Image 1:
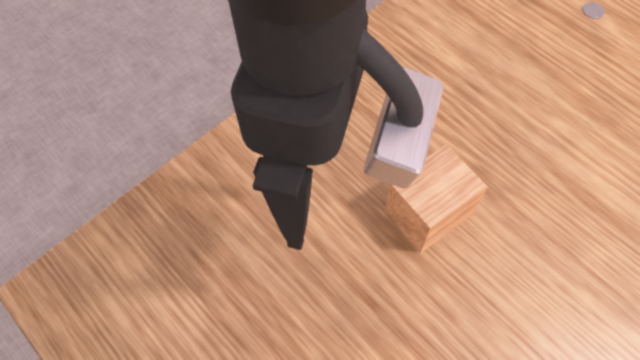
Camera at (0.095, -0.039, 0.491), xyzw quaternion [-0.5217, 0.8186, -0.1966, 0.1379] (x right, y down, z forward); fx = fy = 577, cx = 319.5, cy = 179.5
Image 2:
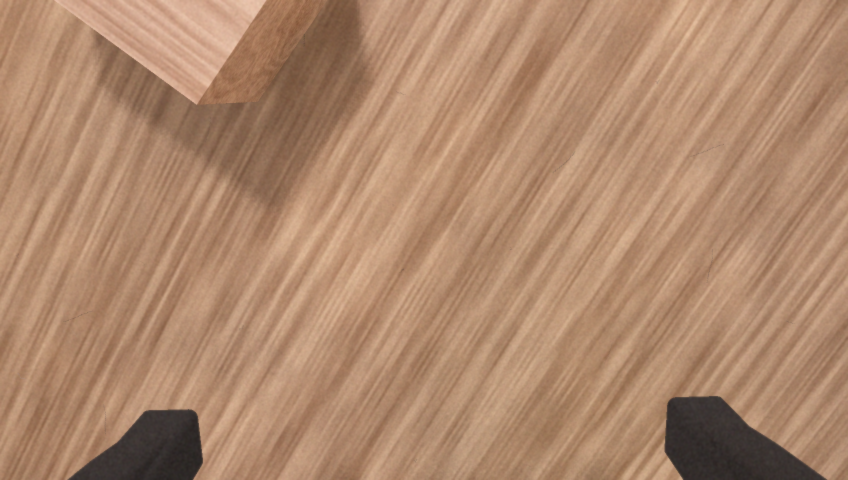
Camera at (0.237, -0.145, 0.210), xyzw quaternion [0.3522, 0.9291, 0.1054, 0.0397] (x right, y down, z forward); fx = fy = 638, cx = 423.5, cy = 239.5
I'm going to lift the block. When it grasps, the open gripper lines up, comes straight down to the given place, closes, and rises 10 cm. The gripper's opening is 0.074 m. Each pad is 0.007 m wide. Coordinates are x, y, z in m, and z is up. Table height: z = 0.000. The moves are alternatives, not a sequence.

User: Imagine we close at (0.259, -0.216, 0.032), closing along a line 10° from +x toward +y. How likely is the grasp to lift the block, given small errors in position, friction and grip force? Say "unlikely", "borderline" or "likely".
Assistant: likely

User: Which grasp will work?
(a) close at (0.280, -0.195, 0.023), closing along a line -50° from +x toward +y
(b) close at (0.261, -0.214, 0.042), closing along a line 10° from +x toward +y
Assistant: (b)

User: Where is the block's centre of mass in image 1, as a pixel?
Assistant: (433, 199)

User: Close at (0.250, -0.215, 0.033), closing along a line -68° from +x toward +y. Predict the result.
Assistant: It's held firmly, and lifts cleanly.

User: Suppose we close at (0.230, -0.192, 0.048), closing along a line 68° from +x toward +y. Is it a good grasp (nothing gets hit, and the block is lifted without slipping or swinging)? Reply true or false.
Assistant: false

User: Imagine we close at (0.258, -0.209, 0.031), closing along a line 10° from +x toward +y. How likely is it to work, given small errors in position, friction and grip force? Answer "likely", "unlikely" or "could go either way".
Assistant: likely

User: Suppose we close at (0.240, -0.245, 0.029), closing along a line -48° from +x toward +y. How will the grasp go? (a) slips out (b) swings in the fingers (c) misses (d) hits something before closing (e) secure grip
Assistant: a

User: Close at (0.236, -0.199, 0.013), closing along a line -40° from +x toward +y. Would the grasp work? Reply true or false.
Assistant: false
